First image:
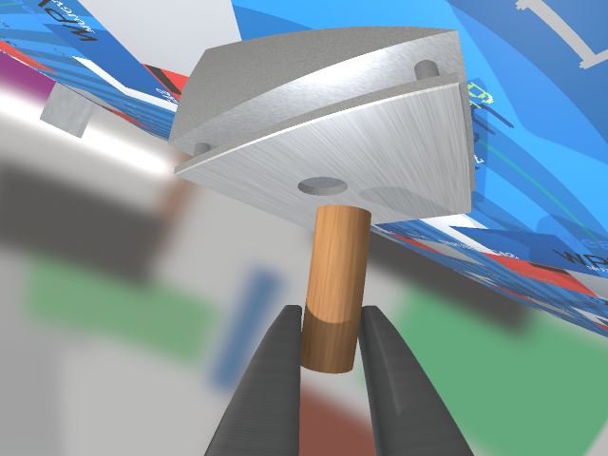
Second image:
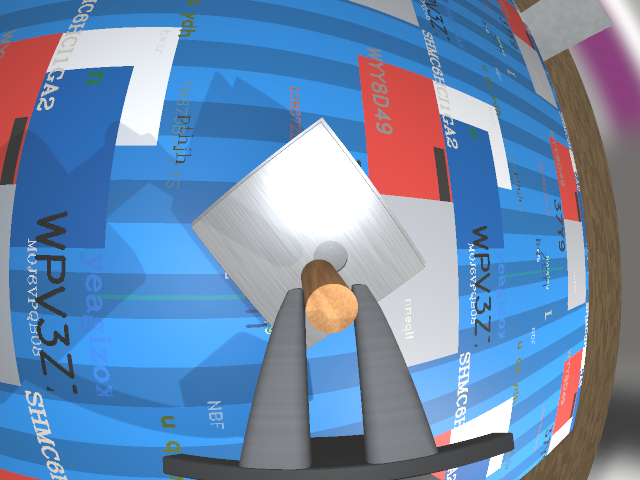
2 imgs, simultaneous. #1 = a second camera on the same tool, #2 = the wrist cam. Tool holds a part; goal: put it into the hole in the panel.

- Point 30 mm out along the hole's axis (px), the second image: x=333, y=277
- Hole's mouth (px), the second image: x=330, y=257
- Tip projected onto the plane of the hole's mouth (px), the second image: x=318, y=270
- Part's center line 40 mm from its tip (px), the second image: x=330, y=305
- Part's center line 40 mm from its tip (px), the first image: x=327, y=352
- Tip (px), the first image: x=344, y=212
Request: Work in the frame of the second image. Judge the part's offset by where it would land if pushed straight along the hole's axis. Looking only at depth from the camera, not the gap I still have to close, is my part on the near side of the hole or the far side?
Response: It's on the far side.
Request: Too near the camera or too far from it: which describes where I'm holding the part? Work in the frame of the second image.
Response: Too far from it.
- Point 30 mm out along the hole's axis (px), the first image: x=321, y=284
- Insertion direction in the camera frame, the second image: [0.00, -0.18, 0.98]
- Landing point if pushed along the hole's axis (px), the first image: x=343, y=180
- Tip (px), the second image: x=318, y=276
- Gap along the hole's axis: 9.9 mm
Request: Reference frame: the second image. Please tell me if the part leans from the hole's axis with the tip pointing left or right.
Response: Left
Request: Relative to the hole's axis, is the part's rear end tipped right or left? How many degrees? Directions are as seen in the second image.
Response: Right, 5.6 degrees
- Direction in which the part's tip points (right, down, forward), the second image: [-0.09, -0.10, 0.99]
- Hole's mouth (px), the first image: x=322, y=187
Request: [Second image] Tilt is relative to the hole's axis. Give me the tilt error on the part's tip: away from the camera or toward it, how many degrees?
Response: Away from the camera, 4.5°
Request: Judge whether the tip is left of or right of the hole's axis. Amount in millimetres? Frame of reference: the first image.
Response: Right, 6.4 mm
